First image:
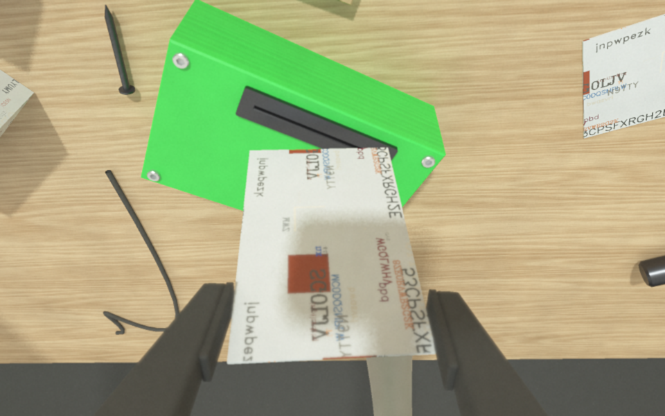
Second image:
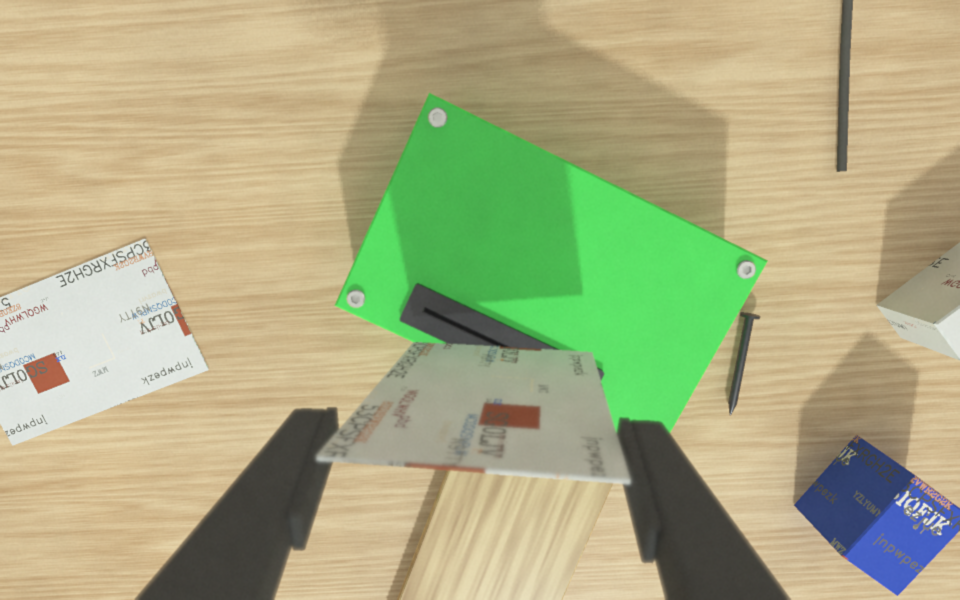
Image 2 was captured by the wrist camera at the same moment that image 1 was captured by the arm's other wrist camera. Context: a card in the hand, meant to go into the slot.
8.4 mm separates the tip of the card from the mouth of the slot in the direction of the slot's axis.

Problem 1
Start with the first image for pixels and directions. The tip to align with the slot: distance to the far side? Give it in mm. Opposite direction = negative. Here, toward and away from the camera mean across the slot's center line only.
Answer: -1.8
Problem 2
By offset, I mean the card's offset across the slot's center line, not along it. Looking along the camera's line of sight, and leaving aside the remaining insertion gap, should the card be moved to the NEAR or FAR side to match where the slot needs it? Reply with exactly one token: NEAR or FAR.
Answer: NEAR
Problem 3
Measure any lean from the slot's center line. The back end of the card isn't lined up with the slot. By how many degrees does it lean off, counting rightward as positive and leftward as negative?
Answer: +5°
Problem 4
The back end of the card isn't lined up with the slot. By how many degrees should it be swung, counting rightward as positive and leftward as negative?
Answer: -5°
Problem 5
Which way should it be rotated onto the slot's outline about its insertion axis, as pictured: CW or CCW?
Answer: CW
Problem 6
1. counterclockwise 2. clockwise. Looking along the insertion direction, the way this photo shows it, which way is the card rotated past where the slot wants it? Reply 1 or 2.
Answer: 1
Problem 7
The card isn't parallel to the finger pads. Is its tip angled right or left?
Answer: left
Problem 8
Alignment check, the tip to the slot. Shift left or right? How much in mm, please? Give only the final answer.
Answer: 0.6 mm left
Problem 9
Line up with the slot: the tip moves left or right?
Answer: left
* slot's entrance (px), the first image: [319, 133]
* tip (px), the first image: [319, 149]
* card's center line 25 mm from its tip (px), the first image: [322, 194]
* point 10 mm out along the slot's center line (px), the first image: [317, 148]
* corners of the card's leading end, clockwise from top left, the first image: [253, 150], [384, 147], [384, 149], [253, 151]
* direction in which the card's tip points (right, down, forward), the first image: [-0.06, -0.72, 0.69]
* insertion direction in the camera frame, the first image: [0.03, -0.71, 0.71]
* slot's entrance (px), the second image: [502, 346]
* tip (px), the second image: [501, 348]
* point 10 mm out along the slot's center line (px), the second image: [503, 355]
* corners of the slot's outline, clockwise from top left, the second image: [427, 309], [577, 379], [575, 383], [426, 313]
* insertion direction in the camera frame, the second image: [0.01, -0.19, 0.98]
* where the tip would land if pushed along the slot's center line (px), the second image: [501, 341]
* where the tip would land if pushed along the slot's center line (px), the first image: [320, 136]
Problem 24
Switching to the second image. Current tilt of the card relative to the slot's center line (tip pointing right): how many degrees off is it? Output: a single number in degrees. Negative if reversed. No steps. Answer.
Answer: 5
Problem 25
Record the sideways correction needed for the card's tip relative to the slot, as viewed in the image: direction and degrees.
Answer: Left, 5°
